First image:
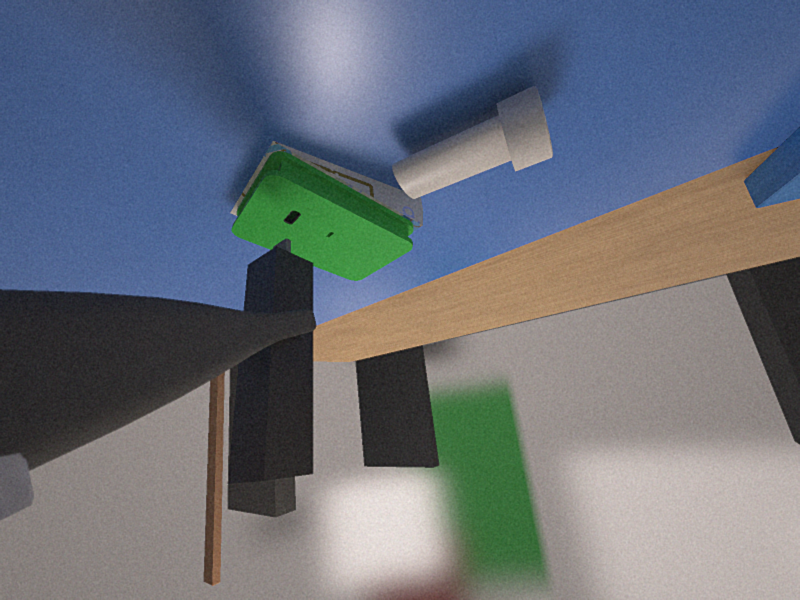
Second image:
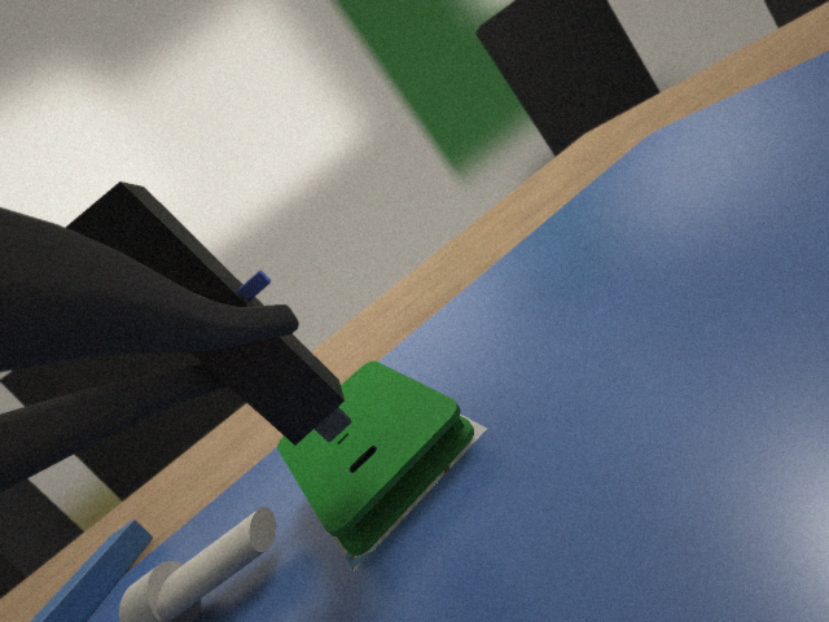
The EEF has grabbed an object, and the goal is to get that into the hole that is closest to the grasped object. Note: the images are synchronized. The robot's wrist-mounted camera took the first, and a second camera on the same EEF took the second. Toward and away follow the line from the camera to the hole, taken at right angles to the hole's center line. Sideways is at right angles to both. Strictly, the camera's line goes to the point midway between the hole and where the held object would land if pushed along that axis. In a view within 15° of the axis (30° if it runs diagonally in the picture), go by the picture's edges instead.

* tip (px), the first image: (282, 243)
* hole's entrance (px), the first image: (292, 217)
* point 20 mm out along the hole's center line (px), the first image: (281, 266)
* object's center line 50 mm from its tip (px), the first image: (275, 393)
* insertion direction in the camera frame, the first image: [0.05, -0.91, 0.41]
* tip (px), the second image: (340, 431)
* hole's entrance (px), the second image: (362, 459)
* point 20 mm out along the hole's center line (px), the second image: (318, 406)
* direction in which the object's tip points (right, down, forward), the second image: [0.63, 0.72, 0.31]
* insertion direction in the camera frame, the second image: [0.51, 0.77, 0.38]
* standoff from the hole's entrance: 11.6 mm
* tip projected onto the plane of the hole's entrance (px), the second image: (365, 460)
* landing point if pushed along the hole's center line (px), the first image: (288, 216)
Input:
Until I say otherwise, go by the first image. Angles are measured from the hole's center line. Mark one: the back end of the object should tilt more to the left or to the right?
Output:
left
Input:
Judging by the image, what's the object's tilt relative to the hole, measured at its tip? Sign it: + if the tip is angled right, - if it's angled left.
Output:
-7.8°
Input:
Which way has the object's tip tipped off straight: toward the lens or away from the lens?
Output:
Away from the lens, by 3.4°.
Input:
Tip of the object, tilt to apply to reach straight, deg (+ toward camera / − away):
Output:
3.4°
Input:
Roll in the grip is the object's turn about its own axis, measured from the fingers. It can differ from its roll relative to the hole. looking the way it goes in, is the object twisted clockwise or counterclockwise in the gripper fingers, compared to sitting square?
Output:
counterclockwise
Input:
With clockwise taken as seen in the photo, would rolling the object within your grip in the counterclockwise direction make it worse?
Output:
Yes
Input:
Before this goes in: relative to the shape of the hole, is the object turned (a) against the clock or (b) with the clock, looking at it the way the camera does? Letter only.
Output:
b
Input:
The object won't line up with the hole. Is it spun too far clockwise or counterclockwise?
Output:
It's spun 14.0° too far clockwise.
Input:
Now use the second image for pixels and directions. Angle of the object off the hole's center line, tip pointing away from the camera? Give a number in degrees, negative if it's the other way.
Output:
-6.4
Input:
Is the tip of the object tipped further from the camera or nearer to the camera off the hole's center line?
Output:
nearer
